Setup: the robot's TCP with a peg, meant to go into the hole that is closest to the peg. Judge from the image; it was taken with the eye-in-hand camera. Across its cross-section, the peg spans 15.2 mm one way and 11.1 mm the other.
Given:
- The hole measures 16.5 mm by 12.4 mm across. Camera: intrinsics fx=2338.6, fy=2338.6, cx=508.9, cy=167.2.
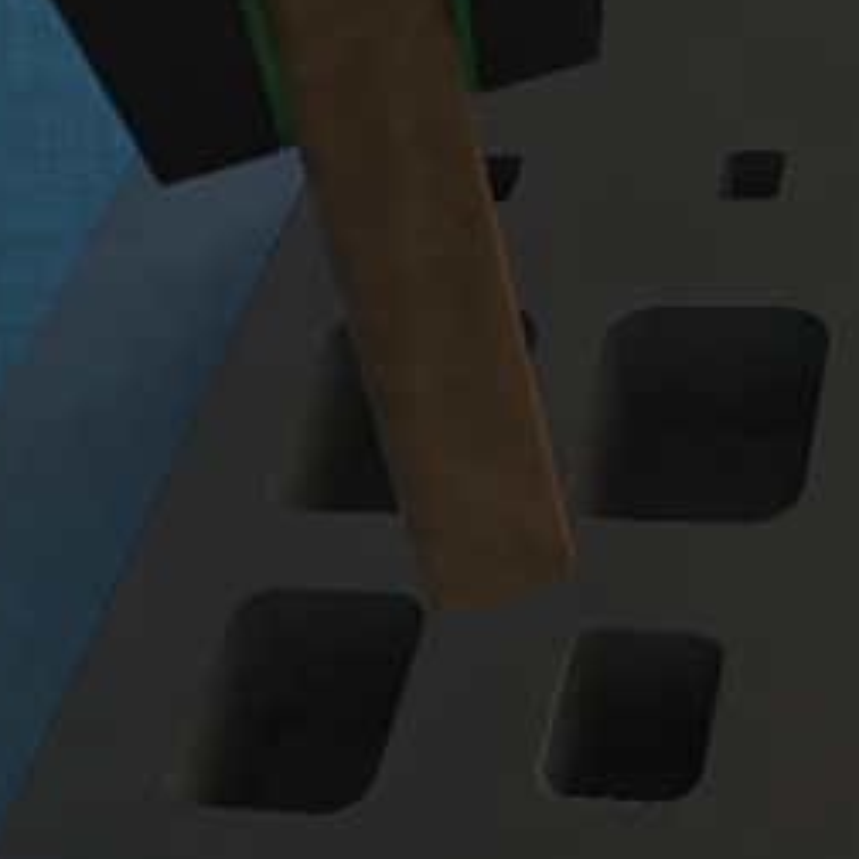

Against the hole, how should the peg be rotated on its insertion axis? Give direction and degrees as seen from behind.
Clockwise 27°
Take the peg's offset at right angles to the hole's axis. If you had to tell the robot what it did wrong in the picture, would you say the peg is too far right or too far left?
I'd say it's too far left.
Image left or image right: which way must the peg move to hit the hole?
Image right
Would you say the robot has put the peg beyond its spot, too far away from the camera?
Yes
